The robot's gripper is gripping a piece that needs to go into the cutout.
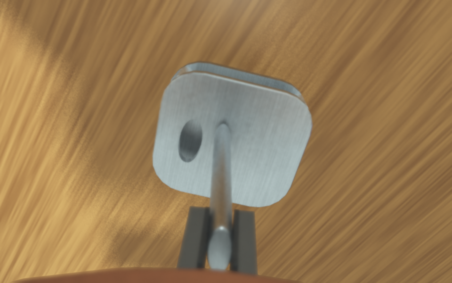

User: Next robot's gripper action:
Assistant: Swing the piece's rear end 3.2° left and 4.0° toward the camera, pivoting on its tip. Twist it 9.1° clockwise, as seen from its rear end. Shift the piece 11 mm left and 3 mm away from the camera. Then push it straight in.

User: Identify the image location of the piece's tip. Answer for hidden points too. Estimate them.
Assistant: (222, 142)

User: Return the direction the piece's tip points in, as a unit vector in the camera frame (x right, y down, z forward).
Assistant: [0.00, -0.51, 0.86]

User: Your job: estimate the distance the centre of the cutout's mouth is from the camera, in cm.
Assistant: 12.5 cm

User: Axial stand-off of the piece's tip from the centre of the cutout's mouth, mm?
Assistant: 1 mm

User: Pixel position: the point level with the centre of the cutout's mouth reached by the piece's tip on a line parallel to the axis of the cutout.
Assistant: (222, 141)

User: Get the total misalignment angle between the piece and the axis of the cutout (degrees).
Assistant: 5.1°
